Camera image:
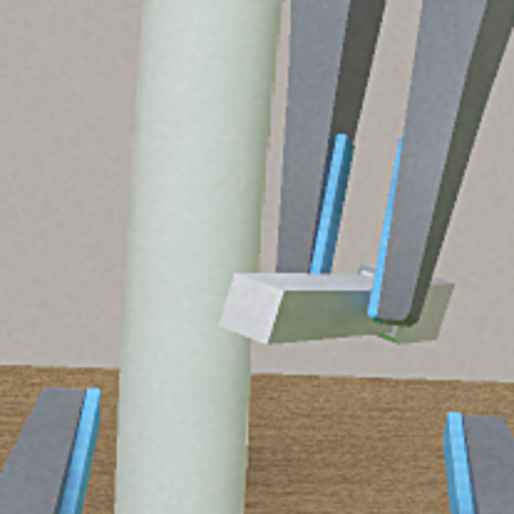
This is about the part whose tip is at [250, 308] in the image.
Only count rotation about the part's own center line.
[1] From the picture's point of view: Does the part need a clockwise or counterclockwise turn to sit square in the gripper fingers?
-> counterclockwise
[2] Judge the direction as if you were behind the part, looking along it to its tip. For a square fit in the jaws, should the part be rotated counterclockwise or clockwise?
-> clockwise
